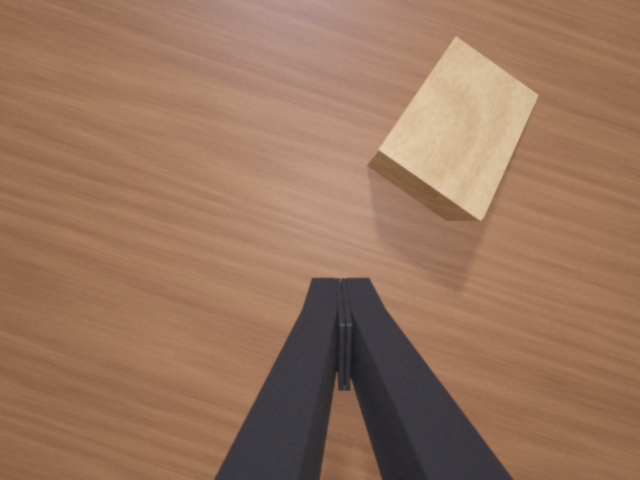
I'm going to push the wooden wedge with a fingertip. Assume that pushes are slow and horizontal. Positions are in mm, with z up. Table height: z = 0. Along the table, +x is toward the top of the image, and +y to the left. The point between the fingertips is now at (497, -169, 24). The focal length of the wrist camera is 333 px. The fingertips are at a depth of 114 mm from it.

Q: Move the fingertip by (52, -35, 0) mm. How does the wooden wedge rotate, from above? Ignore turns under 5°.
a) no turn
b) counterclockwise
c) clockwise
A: a
